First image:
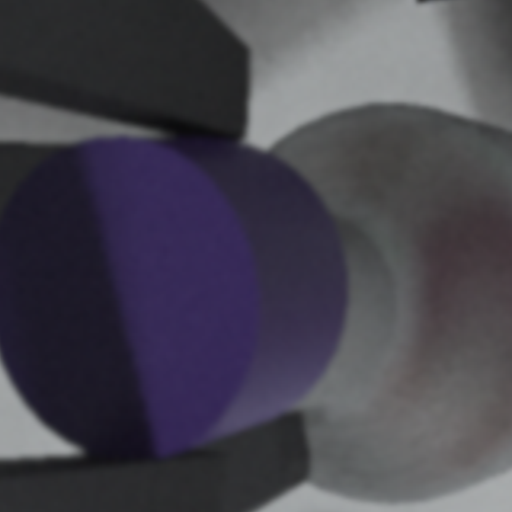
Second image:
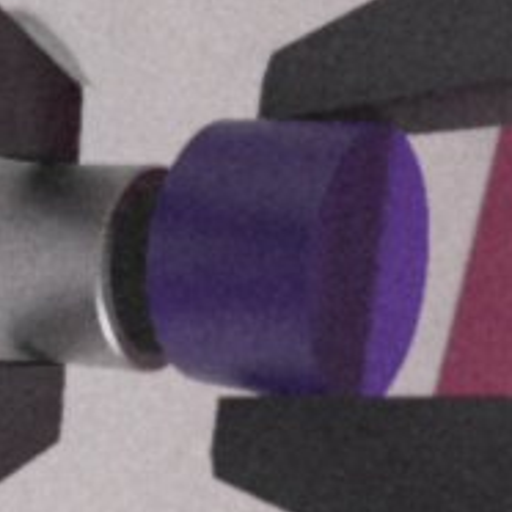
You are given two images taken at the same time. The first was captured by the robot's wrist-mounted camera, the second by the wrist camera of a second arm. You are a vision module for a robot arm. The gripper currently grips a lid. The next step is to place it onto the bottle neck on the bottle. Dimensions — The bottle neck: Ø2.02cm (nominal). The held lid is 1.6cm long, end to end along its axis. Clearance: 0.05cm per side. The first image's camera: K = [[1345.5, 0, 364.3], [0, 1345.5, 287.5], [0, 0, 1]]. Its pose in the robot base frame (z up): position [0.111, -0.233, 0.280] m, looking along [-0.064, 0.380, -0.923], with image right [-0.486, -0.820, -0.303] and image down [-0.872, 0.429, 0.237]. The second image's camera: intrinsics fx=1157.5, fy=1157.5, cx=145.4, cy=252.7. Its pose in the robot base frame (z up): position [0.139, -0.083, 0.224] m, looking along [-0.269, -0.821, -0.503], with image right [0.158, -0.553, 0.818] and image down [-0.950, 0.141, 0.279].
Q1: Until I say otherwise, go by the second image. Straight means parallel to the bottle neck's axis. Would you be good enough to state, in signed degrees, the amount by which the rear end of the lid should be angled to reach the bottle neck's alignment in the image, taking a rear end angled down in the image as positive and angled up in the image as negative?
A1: -4°
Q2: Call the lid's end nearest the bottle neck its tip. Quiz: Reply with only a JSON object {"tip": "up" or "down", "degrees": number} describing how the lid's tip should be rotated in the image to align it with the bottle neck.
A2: {"tip": "down", "degrees": 4}
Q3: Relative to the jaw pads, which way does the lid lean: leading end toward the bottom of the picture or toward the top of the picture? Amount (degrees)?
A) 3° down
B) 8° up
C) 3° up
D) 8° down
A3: B
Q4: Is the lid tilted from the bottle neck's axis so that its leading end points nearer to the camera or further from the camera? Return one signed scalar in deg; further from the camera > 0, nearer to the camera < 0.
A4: 1
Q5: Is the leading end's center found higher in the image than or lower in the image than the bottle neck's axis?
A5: Higher
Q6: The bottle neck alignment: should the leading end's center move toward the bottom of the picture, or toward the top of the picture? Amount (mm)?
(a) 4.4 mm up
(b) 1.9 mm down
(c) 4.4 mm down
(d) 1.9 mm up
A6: b
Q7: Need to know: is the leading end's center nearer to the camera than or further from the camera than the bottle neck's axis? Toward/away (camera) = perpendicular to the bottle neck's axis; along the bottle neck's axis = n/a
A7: Further
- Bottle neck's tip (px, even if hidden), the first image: [225, 311]
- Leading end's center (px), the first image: [220, 283]
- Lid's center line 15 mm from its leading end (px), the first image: [121, 298]
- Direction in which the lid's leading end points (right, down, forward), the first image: [0.41, -0.08, 0.91]
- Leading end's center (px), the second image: [221, 251]
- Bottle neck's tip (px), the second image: [160, 268]
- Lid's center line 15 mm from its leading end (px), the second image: [365, 267]
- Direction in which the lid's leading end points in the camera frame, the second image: [-0.82, -0.10, 0.57]
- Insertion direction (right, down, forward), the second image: [-0.83, -0.03, 0.55]
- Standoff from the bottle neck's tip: 4.9 mm
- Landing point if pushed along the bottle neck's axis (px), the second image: [177, 249]
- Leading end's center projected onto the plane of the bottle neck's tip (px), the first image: [247, 283]
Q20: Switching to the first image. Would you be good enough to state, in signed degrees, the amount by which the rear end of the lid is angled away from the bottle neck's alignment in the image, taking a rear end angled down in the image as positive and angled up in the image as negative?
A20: +4°
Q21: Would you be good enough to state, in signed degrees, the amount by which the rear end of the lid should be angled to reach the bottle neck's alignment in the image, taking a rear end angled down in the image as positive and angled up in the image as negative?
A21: -4°
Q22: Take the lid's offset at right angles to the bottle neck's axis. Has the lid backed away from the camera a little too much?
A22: No
